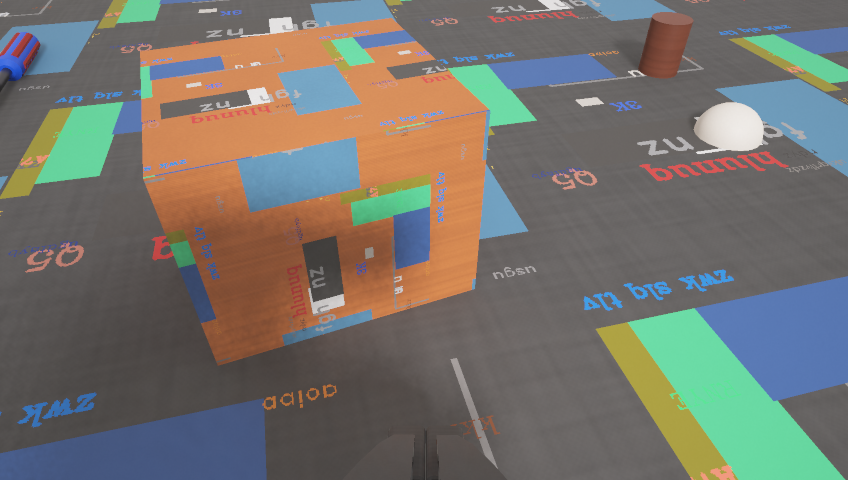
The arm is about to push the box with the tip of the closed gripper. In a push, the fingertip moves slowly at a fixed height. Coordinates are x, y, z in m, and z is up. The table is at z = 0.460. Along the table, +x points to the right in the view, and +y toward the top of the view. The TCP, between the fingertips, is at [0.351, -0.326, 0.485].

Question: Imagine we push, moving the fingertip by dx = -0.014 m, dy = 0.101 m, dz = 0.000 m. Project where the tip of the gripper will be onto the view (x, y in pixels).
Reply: [389, 208]

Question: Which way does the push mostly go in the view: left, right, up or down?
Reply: up

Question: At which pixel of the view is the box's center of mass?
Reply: [313, 174]

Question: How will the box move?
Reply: It slides, and turns counterclockwise by about 20° (seen from above).
